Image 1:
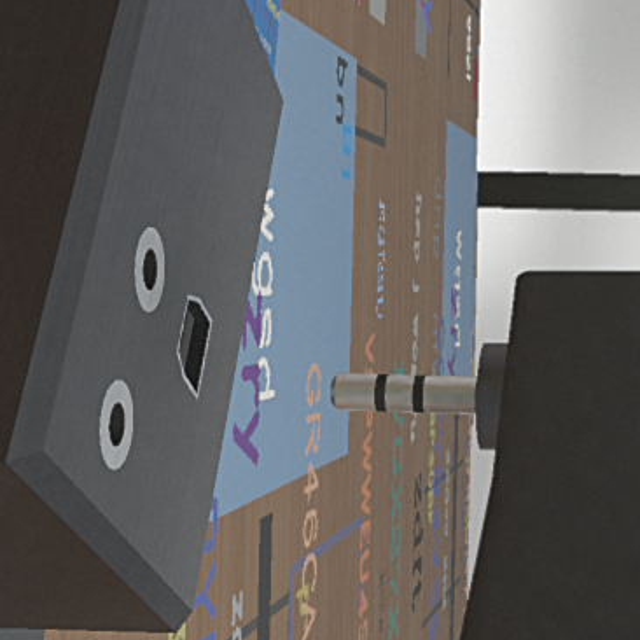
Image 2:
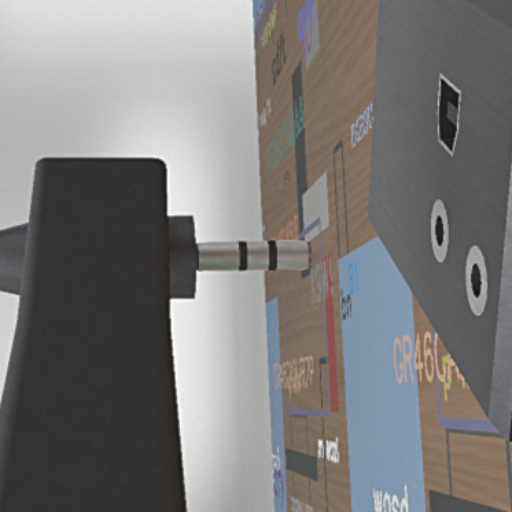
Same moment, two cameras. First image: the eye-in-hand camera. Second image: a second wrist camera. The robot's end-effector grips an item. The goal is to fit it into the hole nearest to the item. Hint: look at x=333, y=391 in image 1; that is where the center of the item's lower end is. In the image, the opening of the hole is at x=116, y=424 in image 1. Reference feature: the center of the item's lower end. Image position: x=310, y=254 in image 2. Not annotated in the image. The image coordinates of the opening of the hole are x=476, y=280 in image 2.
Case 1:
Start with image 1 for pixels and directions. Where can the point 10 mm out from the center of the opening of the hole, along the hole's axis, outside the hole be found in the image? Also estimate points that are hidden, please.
x=225, y=427
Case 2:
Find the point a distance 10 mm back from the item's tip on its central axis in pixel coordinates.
x=440, y=394
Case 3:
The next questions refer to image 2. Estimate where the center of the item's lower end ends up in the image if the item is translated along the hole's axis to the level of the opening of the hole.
x=466, y=250
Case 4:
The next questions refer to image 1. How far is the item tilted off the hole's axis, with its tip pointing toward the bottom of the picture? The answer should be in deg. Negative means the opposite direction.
-0.2
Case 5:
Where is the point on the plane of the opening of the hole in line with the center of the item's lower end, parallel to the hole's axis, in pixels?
x=132, y=385
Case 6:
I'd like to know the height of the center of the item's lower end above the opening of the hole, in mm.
19 mm
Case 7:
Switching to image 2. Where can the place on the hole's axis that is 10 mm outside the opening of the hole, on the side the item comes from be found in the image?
x=391, y=282
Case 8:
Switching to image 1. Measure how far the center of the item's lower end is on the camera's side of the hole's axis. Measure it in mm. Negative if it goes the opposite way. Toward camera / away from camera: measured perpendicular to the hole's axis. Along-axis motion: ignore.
-4
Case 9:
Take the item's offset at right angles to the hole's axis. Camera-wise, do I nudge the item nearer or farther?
nearer
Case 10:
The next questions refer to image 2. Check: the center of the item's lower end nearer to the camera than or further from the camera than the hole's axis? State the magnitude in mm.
further, 4 mm
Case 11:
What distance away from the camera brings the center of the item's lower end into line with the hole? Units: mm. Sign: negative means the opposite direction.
-4
